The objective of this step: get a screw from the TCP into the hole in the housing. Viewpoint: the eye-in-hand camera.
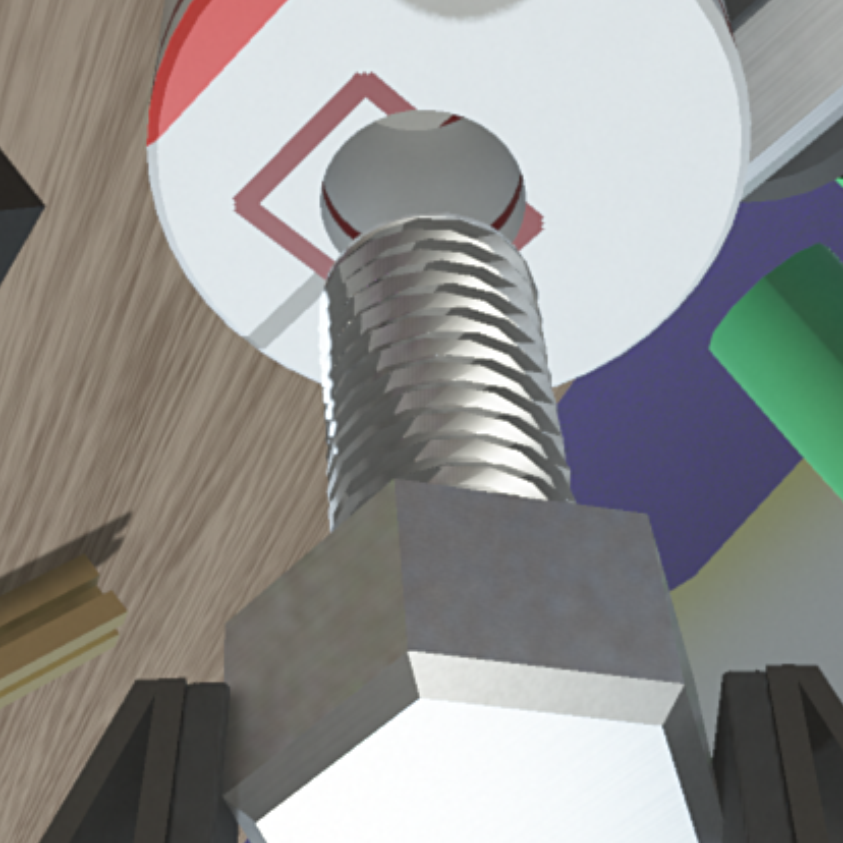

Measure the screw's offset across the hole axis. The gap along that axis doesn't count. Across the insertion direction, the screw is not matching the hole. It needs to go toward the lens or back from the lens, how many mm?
Back from the lens, 3 mm.
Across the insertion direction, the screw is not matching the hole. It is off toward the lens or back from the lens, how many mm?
Toward the lens, 3 mm.
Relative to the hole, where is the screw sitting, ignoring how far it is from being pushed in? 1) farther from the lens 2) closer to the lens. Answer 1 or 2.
2
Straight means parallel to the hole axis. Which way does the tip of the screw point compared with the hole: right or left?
Left
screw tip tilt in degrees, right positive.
-2
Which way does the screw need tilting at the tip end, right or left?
Right
